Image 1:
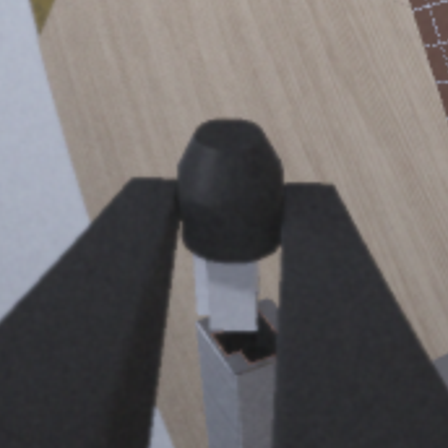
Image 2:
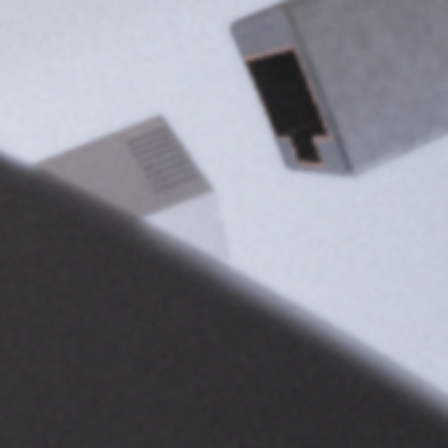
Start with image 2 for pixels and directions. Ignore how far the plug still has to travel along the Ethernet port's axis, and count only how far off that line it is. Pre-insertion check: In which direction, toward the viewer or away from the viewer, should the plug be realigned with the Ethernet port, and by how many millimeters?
Away from the viewer, 1.2 mm
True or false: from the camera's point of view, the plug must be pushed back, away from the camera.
True
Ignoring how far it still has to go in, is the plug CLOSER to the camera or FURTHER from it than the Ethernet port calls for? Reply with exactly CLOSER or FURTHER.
CLOSER
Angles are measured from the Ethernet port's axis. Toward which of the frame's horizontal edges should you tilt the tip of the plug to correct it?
Toward the top edge
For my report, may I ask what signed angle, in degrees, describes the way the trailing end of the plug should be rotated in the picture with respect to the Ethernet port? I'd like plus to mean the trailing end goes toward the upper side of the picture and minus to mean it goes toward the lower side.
-2.5°
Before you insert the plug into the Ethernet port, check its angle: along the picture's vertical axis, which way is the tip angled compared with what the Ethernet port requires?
Down
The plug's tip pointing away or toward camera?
toward
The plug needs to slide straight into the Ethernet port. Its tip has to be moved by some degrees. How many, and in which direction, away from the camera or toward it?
3.3 degrees, away from the camera.
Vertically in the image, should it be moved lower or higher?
Higher
